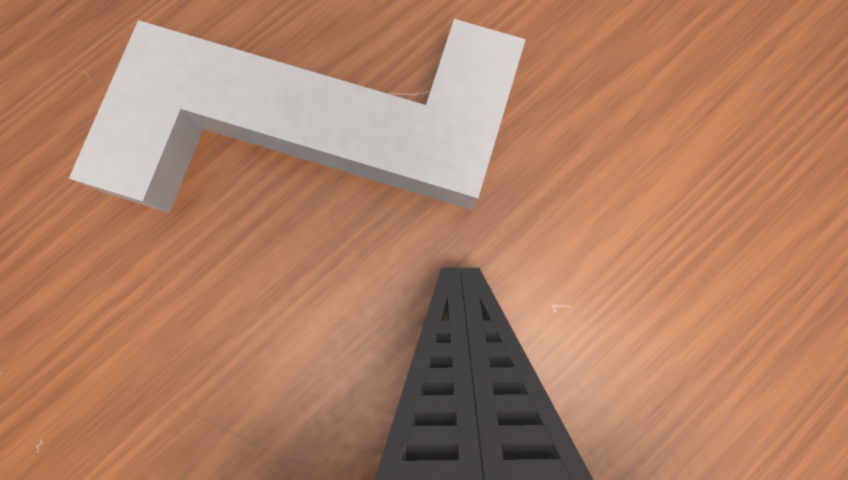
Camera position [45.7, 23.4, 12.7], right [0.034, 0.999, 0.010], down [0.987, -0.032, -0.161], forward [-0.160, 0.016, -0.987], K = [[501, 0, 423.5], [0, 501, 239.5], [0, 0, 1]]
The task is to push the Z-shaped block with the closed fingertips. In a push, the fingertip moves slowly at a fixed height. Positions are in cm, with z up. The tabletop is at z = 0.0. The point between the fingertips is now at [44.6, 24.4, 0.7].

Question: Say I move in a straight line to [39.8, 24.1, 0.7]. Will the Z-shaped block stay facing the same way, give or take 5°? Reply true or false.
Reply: false

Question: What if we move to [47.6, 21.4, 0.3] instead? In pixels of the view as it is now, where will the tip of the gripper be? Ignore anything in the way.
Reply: [337, 407]

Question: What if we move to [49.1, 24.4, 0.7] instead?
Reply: [469, 474]
